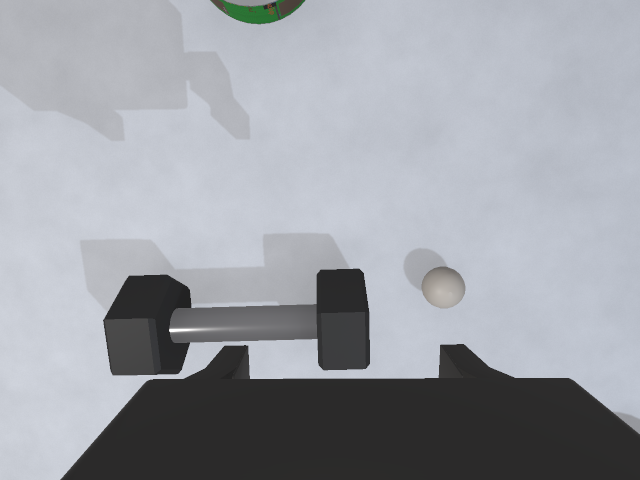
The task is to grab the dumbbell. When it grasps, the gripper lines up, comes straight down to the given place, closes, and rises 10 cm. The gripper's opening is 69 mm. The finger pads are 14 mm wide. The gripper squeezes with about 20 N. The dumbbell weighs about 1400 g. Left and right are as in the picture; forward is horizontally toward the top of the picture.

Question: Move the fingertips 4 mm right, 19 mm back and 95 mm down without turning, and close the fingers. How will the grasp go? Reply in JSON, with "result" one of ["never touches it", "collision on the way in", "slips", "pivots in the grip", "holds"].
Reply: {"result": "slips"}

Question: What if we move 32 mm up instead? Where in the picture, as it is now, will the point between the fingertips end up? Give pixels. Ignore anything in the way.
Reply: [350, 421]

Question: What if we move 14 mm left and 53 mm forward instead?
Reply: [304, 216]
